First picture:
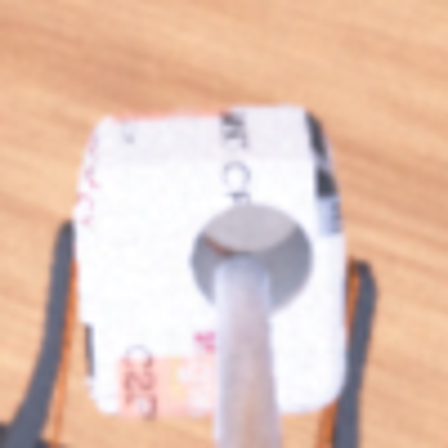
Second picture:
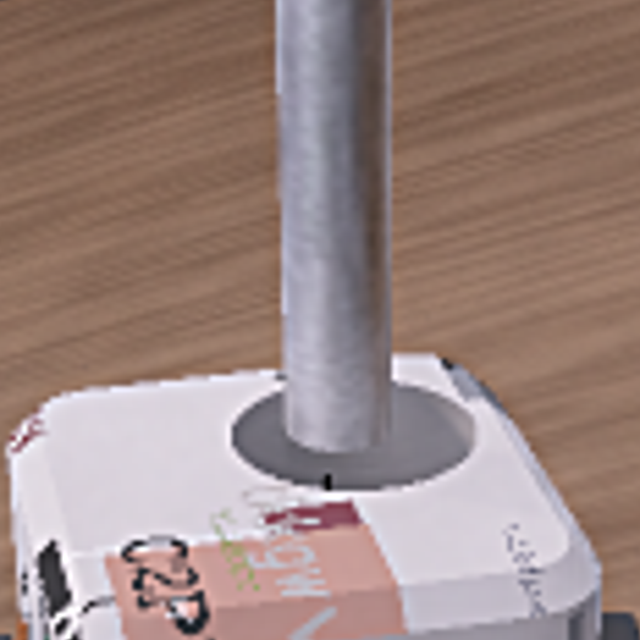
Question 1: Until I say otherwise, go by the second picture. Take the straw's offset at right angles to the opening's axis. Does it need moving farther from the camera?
Yes.

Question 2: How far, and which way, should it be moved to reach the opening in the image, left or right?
1.0 mm right

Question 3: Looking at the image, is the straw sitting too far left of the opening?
Yes
